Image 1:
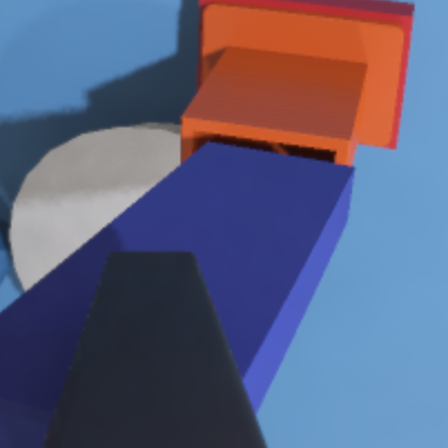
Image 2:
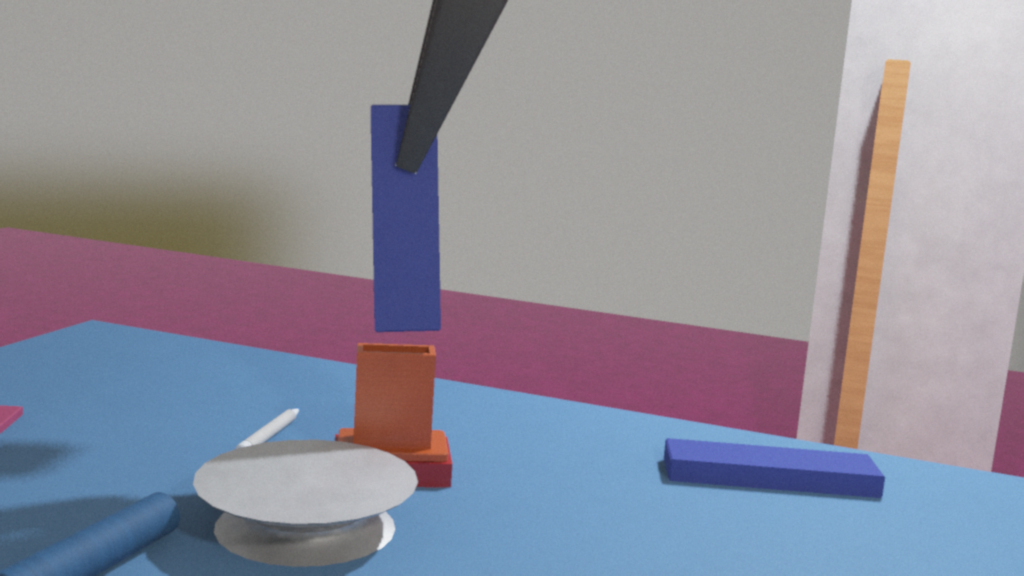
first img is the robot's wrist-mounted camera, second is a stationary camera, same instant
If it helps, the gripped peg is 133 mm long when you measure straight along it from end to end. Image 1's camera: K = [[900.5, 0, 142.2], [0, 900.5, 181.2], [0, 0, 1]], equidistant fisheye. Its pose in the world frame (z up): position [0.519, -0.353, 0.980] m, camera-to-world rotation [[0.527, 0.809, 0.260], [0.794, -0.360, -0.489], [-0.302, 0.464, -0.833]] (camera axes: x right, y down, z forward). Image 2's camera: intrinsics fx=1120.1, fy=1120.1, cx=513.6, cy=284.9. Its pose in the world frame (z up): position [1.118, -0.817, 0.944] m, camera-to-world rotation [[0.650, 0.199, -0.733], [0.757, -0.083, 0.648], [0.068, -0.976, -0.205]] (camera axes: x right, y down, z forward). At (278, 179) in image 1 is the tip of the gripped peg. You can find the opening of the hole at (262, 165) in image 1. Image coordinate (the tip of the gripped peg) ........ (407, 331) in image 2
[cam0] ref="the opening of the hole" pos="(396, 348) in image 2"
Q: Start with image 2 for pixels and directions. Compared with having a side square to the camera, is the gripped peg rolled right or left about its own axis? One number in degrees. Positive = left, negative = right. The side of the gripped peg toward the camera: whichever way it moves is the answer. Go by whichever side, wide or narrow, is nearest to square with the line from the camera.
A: -2
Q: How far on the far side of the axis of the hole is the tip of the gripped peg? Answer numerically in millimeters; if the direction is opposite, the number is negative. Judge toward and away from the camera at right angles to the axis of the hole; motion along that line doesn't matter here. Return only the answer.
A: 2.3
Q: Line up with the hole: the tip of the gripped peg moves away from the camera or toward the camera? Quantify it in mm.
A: toward, 2.3 mm
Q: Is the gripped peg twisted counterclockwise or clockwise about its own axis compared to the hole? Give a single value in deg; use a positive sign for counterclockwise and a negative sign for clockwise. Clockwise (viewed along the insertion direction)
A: 0
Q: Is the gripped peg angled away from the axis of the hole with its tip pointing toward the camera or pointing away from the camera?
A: toward
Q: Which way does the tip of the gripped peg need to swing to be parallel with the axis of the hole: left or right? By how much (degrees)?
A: left, 4 degrees
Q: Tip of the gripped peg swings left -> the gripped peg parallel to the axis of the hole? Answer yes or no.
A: yes
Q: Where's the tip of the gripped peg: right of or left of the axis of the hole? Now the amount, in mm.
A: right, 6.1 mm
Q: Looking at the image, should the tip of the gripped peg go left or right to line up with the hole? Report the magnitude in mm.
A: left, 6.1 mm
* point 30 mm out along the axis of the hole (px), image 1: (238, 220)
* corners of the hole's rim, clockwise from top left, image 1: (192, 130), (336, 150), (330, 200), (191, 178)
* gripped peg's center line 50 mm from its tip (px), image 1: (226, 246)
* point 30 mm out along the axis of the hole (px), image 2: (398, 299)
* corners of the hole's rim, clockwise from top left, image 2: (362, 344), (428, 346), (430, 353), (362, 351)
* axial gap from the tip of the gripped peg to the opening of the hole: 10.5 mm
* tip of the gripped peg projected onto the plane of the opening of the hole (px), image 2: (406, 348)
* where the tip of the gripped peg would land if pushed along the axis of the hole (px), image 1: (285, 161)
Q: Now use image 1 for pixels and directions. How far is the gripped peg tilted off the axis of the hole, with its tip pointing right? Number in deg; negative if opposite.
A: 6
